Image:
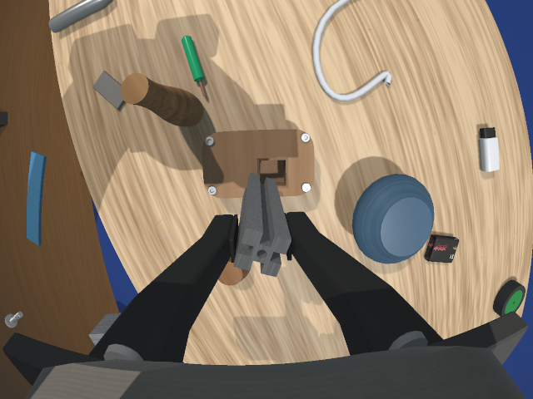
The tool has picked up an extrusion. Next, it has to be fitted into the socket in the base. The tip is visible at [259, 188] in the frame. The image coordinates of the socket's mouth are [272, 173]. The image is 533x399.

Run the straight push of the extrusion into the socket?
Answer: No. Tilt the extrusion's back end 8° toward the top of the picture, pivoting on its tip. Roll it 20° anticlockwise, as seen from its back end. Move the extrusion 8 mm to the right and 7 mm toward the top of the picture. Then push it straight in.
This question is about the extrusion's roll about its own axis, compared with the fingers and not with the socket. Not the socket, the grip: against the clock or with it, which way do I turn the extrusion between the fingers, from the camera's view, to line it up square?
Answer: against
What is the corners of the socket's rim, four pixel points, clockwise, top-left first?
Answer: [259, 160], [285, 159], [286, 186], [260, 186]
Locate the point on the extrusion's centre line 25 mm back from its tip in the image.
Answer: [259, 202]
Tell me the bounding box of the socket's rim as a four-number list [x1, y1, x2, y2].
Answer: [259, 159, 286, 186]
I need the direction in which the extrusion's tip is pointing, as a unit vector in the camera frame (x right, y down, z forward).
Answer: [-0.04, -0.33, 0.94]
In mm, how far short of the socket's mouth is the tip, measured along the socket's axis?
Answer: Hard to tell from nearly end-on: about 1 to 19 mm. A side view would settle it.
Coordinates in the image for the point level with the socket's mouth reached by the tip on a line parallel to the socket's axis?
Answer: [259, 185]
